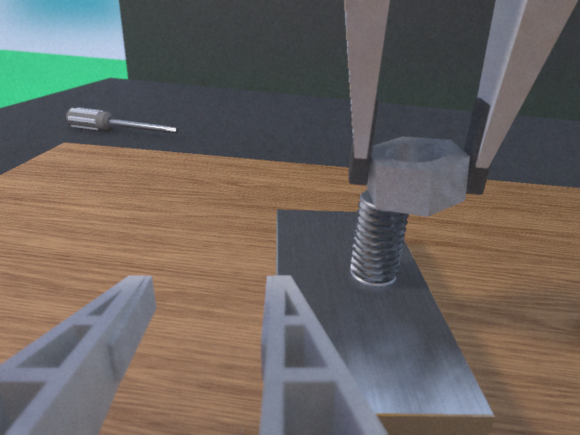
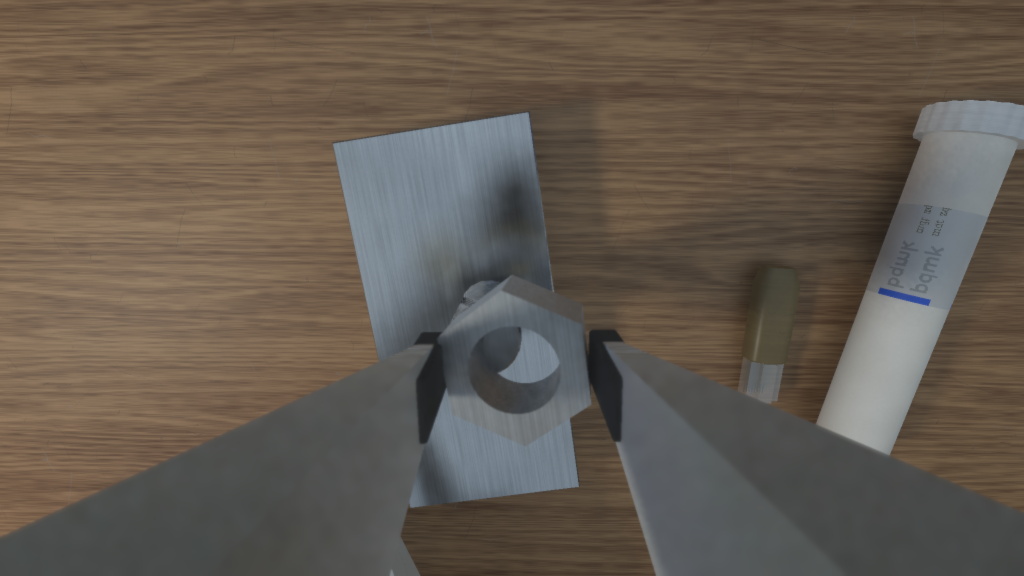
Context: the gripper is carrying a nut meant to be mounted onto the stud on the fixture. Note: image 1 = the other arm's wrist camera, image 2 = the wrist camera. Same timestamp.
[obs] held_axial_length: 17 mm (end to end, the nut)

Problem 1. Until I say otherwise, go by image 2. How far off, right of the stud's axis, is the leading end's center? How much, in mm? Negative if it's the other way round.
+10.2
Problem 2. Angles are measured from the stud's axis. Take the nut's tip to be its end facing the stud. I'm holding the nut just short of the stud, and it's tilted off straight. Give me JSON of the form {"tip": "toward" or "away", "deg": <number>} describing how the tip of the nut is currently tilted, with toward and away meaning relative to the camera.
{"tip": "toward", "deg": 2}
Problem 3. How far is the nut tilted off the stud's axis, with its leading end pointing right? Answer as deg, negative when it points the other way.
+8
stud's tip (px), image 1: (385, 197)
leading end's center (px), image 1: (413, 194)
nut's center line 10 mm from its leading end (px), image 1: (414, 170)
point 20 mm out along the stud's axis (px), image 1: (393, 147)
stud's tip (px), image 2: (483, 341)
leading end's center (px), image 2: (523, 345)
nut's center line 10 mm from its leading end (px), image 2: (517, 359)
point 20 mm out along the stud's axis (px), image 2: (477, 369)
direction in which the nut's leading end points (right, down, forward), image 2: [0.15, -0.23, 0.96]
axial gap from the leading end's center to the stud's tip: 2.4 mm
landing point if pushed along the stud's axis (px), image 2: (522, 342)
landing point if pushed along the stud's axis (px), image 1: (412, 200)
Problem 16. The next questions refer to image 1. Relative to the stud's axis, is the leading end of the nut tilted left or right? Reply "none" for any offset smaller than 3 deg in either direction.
right
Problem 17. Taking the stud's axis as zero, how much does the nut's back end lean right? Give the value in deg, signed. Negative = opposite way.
-7
